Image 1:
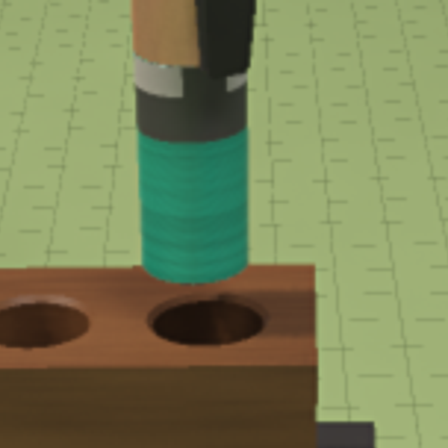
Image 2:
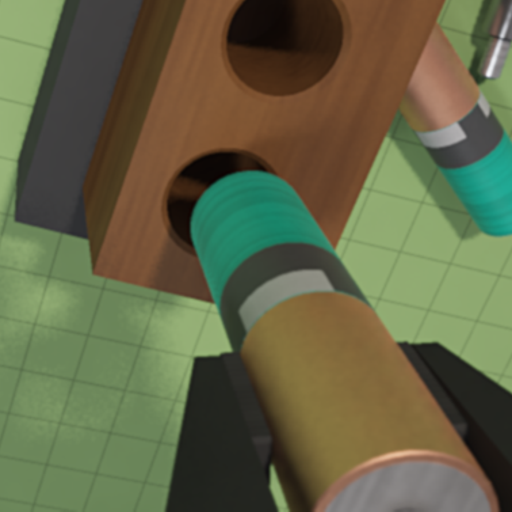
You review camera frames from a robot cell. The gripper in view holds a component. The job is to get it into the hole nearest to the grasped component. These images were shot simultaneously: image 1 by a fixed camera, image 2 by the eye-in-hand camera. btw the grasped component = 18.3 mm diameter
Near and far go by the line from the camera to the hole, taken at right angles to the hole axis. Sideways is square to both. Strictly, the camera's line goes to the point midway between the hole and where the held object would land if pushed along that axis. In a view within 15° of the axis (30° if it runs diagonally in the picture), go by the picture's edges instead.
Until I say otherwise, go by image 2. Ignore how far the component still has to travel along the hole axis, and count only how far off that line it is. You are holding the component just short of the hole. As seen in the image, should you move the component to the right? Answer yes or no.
No
